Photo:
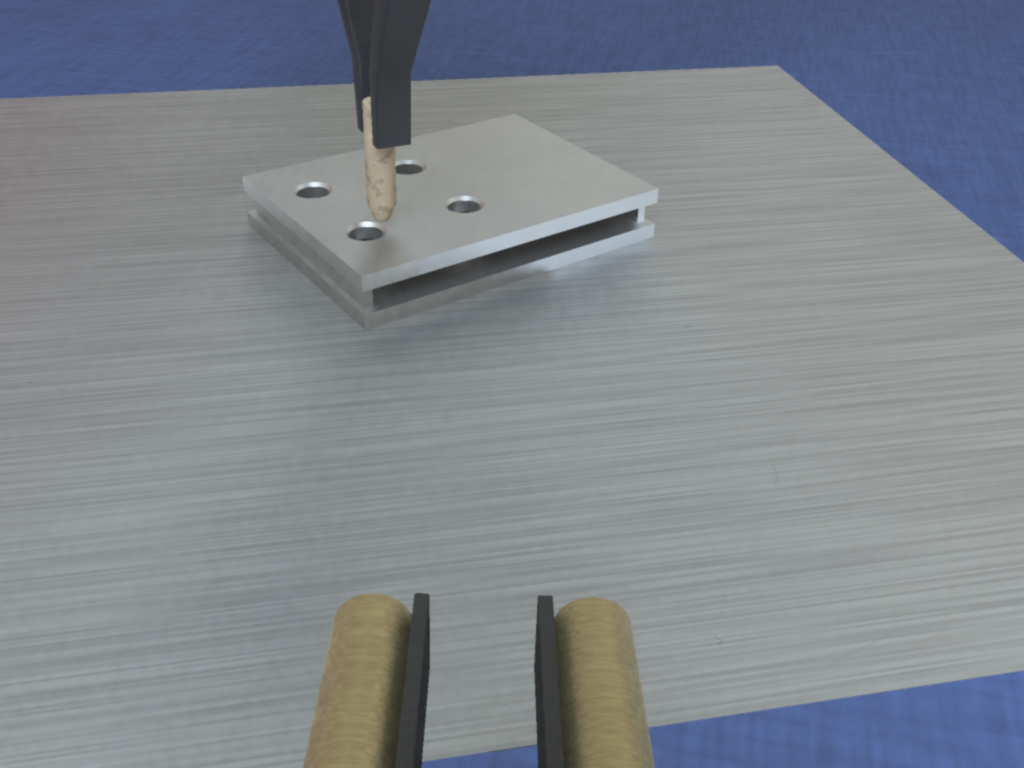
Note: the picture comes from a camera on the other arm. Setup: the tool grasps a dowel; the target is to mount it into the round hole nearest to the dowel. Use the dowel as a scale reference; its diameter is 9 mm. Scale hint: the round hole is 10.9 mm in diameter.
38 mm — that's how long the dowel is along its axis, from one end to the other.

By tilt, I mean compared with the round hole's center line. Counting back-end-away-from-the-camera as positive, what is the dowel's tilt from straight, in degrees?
-3.6 degrees

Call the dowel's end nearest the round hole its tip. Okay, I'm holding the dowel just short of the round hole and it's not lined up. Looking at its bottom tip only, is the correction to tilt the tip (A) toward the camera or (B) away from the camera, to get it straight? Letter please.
A

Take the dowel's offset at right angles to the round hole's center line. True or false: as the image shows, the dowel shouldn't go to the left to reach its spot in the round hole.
False

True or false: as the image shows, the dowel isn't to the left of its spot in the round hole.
True

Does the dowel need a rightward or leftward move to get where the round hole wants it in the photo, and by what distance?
Leftward, 5 mm

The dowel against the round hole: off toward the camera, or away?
away

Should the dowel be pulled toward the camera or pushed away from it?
pulled

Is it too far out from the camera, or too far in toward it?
Too far out from the camera, 2 mm.
